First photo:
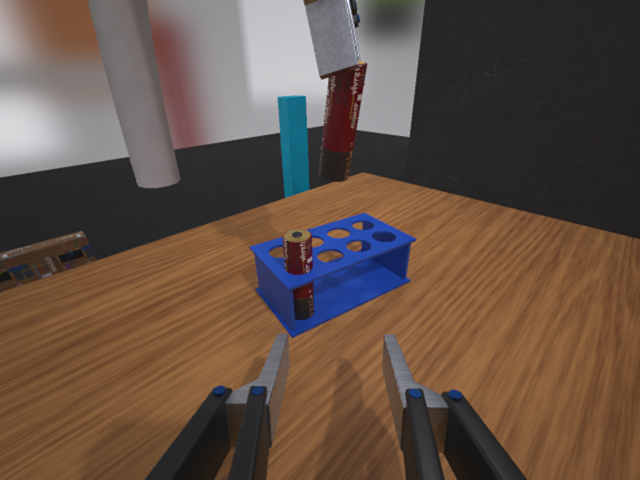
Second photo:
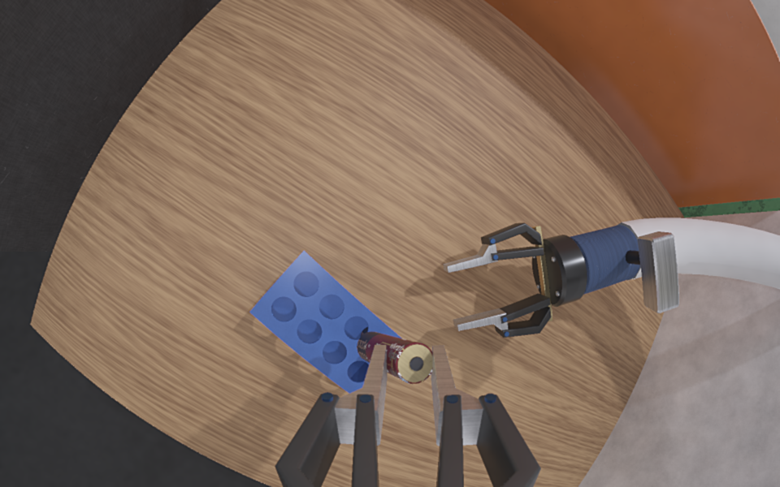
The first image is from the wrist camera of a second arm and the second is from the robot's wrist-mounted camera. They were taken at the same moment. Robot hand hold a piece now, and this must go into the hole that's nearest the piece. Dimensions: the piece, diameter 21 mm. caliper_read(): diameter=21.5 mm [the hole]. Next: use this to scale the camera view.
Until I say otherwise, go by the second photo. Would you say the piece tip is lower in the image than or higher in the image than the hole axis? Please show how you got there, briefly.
Tip at (371, 346), hole at (356, 328)
Gap along the axis ≈ 64.9 mm
Pushed straight in, it lands at (356, 325)
Its miss has a component of 2.6 px up in the image
Scale that way ≈ 1.12 px/mm
Offset = 2.6 / 1.12 = 2.3 mm
Answer: higher

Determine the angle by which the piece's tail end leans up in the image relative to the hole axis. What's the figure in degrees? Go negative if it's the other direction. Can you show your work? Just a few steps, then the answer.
Tip at (371, 346)
50 mm back along its center line: (400, 357)
If it were straight, that would be at (390, 371)
The difference has a component of 12.6 px up in the image
At about 1.71 px/mm, that's 12.6 / 1.71 = 7.4 mm
Its tail end leans asin(7.4 / 50) = 9° that way, so its tip points down in the image
Answer: 9
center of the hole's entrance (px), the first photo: (330, 255)
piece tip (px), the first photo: (333, 175)
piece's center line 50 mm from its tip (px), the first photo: (343, 98)
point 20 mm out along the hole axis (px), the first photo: (330, 233)
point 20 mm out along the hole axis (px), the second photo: (360, 333)
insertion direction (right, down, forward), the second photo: [-0.28, 0.01, 0.96]
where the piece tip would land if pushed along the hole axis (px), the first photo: (333, 255)
